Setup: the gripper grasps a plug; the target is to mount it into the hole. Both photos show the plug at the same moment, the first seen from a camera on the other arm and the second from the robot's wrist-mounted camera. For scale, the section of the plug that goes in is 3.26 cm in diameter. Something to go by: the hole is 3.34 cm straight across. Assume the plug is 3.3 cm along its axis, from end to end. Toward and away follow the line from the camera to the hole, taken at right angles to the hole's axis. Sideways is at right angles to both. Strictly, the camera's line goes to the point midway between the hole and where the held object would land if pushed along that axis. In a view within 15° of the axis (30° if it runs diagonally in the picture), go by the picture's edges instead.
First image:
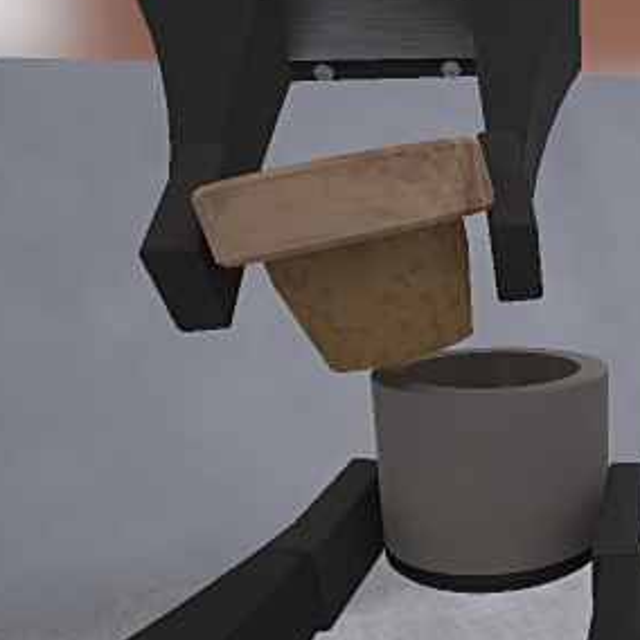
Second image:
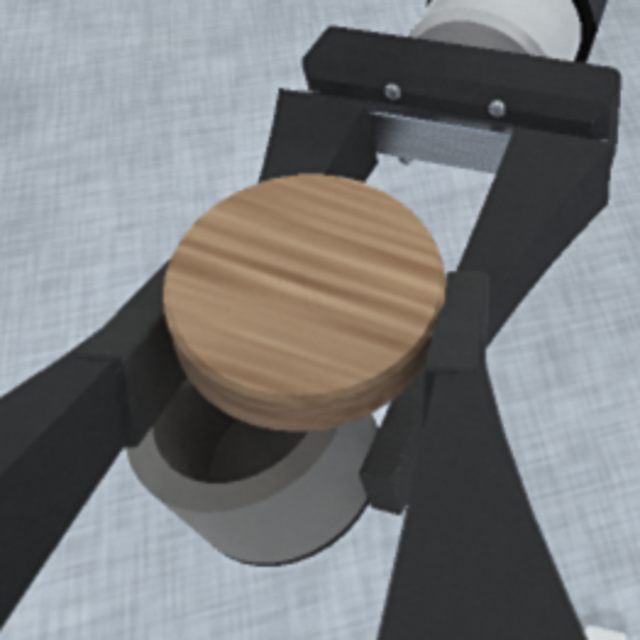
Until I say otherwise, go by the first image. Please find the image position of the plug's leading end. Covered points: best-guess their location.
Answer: (403, 348)
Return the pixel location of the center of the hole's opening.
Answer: (493, 368)
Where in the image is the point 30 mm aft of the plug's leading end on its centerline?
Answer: (347, 180)
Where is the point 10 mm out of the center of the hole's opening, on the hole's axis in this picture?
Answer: (491, 316)
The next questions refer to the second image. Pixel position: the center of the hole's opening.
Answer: (238, 400)
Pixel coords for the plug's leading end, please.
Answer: (313, 365)
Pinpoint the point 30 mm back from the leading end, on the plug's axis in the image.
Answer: (310, 283)
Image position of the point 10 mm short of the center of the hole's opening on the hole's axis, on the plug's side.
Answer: (221, 377)
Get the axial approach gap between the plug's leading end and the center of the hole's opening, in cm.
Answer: 0.51 cm
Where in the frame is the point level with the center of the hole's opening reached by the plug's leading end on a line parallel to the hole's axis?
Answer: (320, 377)
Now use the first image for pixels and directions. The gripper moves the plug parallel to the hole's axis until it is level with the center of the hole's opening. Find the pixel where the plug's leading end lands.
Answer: (405, 376)
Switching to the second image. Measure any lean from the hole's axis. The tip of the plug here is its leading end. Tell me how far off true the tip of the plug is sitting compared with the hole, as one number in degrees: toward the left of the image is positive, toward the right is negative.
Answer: 11°
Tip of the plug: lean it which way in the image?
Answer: Right
